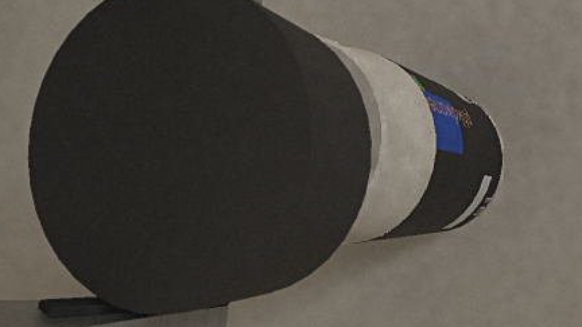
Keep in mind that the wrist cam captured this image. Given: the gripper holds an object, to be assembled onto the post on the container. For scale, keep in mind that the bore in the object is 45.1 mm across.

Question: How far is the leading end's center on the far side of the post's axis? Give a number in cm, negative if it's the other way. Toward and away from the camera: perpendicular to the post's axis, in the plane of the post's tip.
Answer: -0.44
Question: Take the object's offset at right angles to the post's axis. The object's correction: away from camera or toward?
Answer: Away from the camera.
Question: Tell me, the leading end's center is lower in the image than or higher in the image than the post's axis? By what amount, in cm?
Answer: 0.47 cm lower
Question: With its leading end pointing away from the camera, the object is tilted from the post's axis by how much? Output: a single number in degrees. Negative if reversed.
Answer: +4
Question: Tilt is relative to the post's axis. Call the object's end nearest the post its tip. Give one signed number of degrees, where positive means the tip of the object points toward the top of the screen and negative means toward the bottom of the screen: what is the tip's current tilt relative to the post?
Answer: -2
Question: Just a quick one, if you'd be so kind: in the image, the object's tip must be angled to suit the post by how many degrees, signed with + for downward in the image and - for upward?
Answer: -2°
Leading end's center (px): [242, 155]
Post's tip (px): [290, 137]
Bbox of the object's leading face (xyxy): [130, 18, 371, 295]
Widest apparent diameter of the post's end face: 201 px
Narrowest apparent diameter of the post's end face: 170 px
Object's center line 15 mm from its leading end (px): [188, 147]
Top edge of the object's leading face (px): [263, 18]
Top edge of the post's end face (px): [303, 37]
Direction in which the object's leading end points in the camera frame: [0.31, 0.06, 0.95]
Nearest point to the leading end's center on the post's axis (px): [226, 127]
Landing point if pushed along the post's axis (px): [304, 161]
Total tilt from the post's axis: 5 degrees
